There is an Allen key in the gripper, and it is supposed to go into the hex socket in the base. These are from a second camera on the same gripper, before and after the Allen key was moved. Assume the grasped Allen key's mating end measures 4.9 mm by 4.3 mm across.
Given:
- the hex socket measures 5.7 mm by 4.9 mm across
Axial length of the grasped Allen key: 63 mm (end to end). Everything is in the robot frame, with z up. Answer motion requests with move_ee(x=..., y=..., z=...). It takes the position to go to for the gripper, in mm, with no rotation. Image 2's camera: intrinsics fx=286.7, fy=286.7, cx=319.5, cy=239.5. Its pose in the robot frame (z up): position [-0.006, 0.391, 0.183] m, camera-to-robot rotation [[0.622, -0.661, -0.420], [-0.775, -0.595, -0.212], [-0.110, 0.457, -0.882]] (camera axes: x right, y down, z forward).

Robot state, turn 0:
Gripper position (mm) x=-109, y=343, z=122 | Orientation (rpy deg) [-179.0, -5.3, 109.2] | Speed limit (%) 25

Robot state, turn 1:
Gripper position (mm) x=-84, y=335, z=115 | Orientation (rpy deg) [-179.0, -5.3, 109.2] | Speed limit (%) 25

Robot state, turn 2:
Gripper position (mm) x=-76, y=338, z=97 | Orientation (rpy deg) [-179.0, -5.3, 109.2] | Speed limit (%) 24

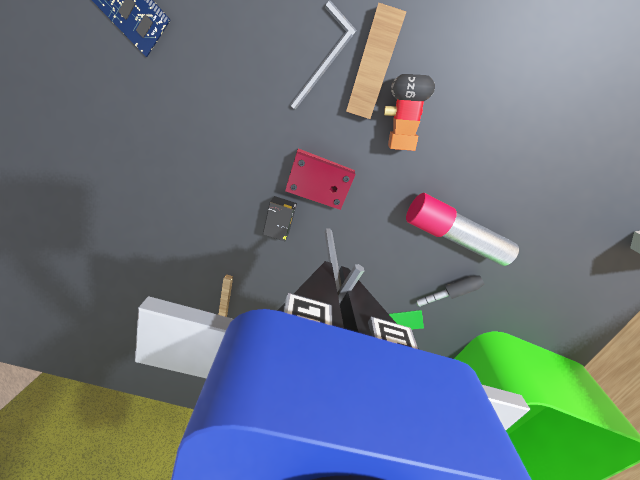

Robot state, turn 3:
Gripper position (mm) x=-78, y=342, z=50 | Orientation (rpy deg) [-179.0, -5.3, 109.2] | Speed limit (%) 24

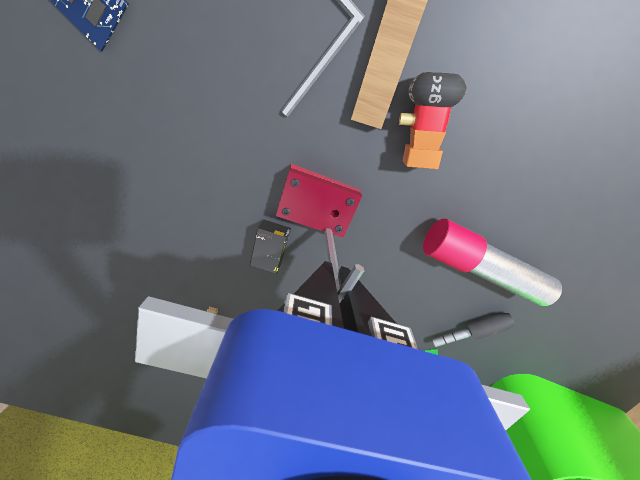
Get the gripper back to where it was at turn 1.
move_ee(x=-84, y=335, z=115)
